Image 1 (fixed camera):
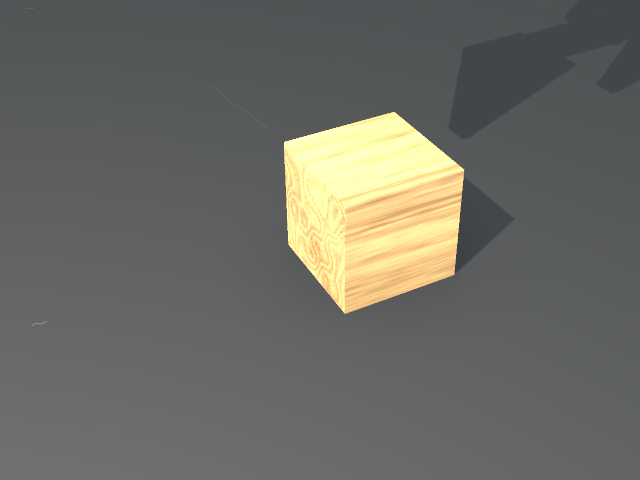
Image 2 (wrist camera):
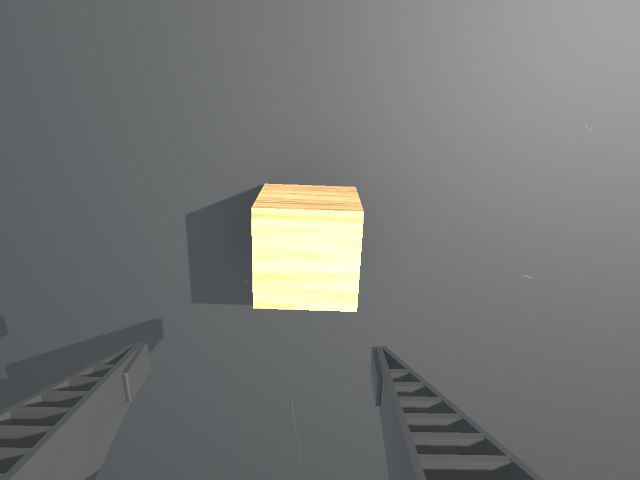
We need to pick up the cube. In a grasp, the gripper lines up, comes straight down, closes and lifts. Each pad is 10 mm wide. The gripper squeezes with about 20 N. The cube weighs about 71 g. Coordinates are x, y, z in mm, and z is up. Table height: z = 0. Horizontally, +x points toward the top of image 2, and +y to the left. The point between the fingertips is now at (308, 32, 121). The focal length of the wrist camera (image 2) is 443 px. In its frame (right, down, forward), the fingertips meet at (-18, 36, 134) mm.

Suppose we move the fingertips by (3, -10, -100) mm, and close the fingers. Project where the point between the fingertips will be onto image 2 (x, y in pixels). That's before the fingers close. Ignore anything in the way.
(304, 237)

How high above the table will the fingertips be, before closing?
20 mm

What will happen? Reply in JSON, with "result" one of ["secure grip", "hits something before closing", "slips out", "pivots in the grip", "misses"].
{"result": "secure grip"}
